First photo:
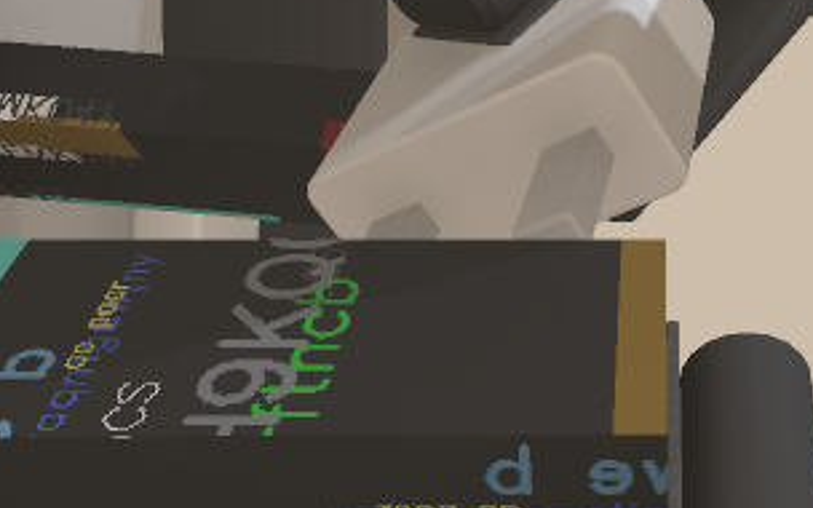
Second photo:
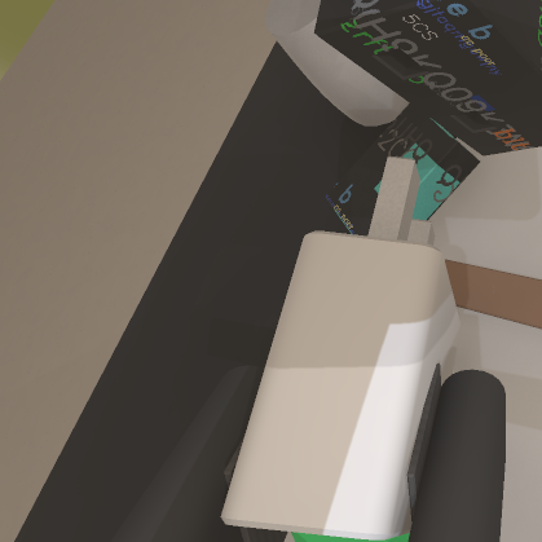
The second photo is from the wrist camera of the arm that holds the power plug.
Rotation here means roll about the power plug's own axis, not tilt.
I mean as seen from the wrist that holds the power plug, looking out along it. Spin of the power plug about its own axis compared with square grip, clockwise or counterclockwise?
clockwise

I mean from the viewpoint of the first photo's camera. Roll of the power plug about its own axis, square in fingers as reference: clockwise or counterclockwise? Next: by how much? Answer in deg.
2 degrees counterclockwise

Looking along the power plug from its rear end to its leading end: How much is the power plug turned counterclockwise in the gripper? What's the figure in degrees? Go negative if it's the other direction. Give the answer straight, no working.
-2
